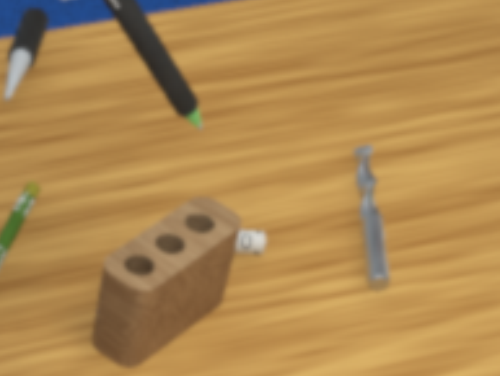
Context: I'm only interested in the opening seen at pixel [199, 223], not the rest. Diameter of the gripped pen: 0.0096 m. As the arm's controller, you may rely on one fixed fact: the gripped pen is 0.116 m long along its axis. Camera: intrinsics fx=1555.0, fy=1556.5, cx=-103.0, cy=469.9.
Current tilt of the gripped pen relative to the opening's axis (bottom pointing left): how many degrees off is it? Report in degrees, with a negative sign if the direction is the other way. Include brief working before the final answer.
Bottom at (201, 129)
50 mm back along its center line: (157, 59)
If it were straight, that would be at (224, 20)
The difference has a component of 56.9 px left
At about 2.71 px/mm, that's 56.9 / 2.71 = 21.0 mm
Its upper end leans asin(21.0 / 50) = 25° that way, so its bottom points right
Final answer: -25
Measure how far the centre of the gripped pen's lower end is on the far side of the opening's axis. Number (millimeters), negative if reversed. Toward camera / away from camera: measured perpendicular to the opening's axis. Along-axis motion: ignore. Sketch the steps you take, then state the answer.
Bottom at (201, 129), opening at (199, 223)
Gap along the axis ≈ 40.6 mm
Pushed straight in, it lands at (185, 208)
Its miss has a component of 12.2 px away from the camera
Scale that way ≈ 1.56 px/mm
Offset = 12.2 / 1.56 = 7.8 mm
Final answer: 7.8
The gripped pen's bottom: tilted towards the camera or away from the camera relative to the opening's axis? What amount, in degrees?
24° away
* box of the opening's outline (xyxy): [184, 213, 214, 232]
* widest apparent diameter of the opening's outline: 30 px
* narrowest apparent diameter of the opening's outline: 19 px
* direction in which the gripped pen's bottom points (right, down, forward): [0.49, 0.34, 0.80]
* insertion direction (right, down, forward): [-0.02, 0.64, 0.77]
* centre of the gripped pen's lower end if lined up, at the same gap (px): (217, 144)
